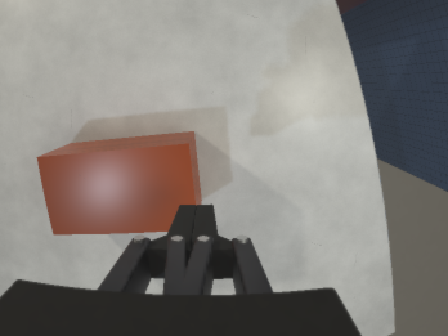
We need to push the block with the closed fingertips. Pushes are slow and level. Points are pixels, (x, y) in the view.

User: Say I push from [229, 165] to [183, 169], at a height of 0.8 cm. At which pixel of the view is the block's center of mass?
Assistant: [125, 181]

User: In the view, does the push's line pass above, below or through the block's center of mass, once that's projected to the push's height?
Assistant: Through it

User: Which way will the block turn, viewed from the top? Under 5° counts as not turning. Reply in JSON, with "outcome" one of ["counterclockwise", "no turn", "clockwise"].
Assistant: {"outcome": "no turn"}
